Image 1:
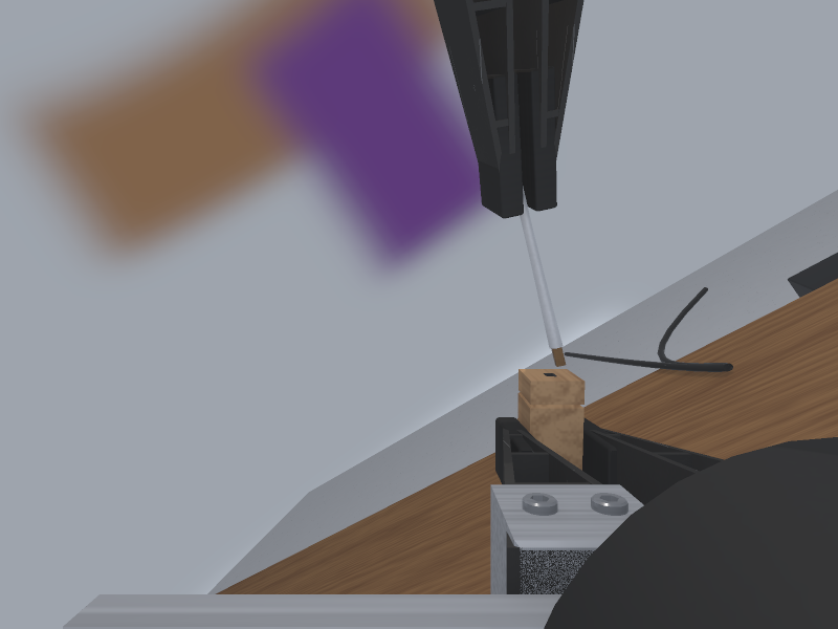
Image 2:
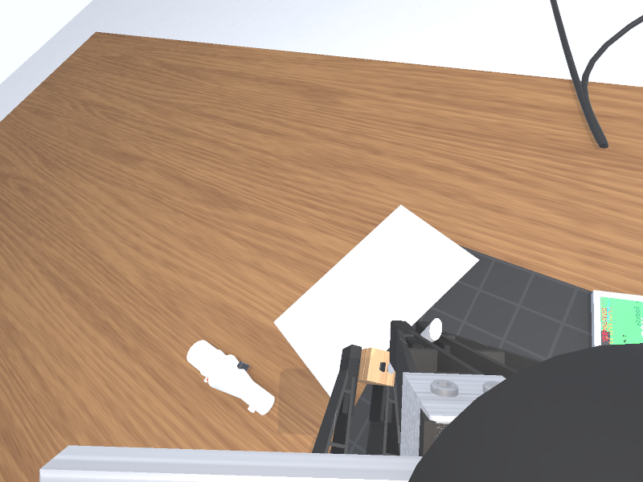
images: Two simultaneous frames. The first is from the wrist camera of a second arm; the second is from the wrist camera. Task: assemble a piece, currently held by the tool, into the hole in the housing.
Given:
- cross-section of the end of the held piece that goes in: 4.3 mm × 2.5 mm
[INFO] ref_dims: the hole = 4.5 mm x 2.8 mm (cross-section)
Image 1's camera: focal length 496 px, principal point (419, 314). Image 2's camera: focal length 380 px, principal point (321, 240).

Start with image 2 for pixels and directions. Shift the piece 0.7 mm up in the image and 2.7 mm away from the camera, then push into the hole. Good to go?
Not yet. That move goes the wrong way. Swing the piece's tail end 8° down in the image and 12° away from the camera, pivoting on its tip. Twist it 7° counterclockwise, as seen from its tail end. Shift the piece 0.7 mm up in the image and 2.7 mm towards the camera. Then slide it straight in.
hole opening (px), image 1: (549, 374)
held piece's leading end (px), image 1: (560, 365)
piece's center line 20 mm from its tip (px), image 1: (543, 294)
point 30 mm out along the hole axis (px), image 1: (552, 265)
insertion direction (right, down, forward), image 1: [0.00, 1.00, 0.09]
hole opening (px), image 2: (382, 366)
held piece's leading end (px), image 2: (389, 368)
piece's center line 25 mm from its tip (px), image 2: (400, 359)
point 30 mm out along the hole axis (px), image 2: (409, 366)
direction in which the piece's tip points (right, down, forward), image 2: [-0.02, 0.45, 0.89]
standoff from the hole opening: 2.7 mm
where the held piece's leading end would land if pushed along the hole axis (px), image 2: (387, 368)
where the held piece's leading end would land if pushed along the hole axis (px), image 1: (560, 374)
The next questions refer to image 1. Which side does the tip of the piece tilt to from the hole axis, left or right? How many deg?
14° right
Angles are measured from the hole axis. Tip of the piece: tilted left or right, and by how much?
Right by 14°
